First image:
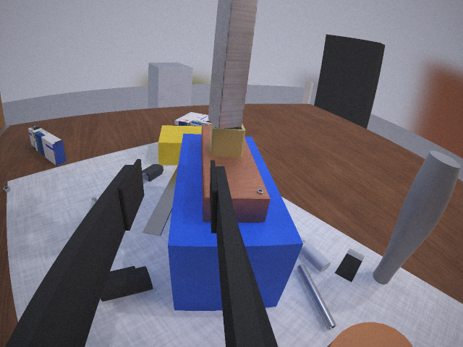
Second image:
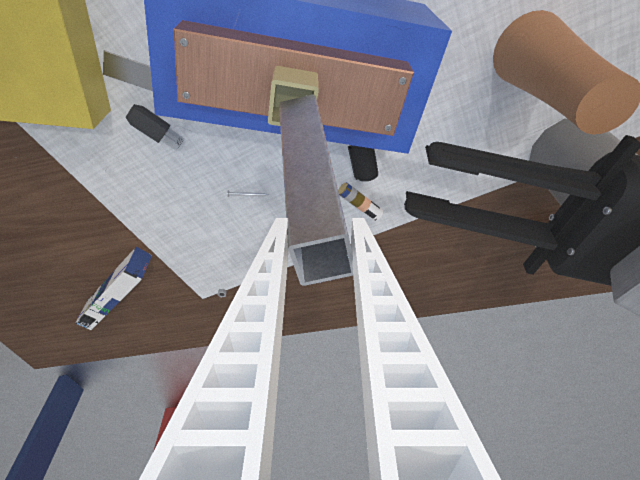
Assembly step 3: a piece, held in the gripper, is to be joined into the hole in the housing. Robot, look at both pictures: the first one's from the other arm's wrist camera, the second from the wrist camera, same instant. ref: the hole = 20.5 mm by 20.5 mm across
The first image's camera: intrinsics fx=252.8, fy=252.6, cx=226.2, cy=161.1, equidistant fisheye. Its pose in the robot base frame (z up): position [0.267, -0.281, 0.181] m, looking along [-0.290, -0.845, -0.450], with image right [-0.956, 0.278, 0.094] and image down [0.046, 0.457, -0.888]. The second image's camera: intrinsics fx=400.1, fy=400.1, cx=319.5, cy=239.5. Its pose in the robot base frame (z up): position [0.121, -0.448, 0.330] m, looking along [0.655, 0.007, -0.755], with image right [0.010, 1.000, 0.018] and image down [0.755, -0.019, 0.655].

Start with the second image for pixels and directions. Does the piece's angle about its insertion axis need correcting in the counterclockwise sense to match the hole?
No.
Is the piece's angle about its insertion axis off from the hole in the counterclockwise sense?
Yes.
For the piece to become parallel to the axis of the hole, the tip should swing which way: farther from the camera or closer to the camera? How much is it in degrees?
Farther, 1 deg
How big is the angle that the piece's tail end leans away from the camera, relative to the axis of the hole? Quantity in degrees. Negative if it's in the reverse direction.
1
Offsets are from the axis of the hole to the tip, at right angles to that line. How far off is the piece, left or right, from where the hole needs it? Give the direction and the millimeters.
4.9 mm right
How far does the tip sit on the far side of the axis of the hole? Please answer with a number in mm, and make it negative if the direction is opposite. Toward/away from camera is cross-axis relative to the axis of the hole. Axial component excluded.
3.5
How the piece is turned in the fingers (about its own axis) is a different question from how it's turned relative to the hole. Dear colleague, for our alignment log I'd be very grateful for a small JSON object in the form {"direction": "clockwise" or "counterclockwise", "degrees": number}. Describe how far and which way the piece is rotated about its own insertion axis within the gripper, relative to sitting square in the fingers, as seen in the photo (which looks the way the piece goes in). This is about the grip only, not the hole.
{"direction": "counterclockwise", "degrees": 11}
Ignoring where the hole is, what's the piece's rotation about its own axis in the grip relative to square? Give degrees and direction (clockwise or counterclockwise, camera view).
11° counterclockwise
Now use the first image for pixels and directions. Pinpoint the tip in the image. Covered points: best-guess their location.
[224, 122]
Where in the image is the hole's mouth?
[227, 124]
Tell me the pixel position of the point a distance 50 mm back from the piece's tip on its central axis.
[231, 57]
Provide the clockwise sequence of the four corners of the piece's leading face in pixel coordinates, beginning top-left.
[207, 118], [230, 116], [242, 126], [218, 129]
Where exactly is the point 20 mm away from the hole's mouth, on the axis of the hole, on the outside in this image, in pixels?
[230, 99]
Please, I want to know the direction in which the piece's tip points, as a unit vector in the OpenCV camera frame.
[-0.10, 0.85, 0.52]
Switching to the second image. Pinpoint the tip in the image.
[301, 115]
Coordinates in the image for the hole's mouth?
[292, 106]
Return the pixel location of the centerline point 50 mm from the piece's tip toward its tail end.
[308, 164]
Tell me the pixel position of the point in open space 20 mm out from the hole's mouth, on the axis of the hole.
[291, 122]
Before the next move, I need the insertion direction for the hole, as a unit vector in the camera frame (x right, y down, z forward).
[-0.02, -0.65, 0.76]
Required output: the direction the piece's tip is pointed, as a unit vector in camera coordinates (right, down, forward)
[-0.10, -0.67, 0.74]
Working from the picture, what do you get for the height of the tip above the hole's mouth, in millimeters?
3.1 mm
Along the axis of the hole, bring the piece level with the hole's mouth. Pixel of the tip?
[301, 113]
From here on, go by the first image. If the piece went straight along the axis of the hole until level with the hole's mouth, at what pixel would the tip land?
[224, 126]
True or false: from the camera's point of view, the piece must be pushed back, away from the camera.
True
